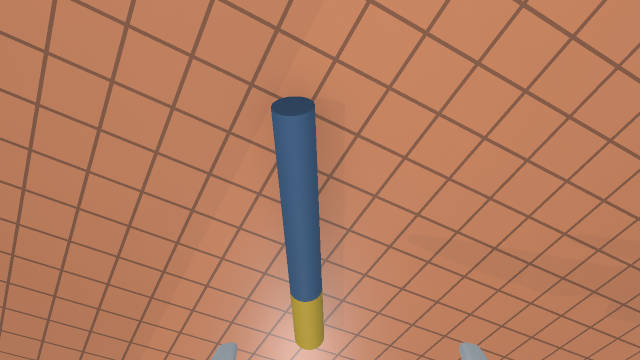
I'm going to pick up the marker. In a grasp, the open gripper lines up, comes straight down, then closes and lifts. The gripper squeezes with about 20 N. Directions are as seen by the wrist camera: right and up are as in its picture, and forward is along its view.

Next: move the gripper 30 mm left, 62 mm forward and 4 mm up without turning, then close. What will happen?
The fingers miss it, and close on air.
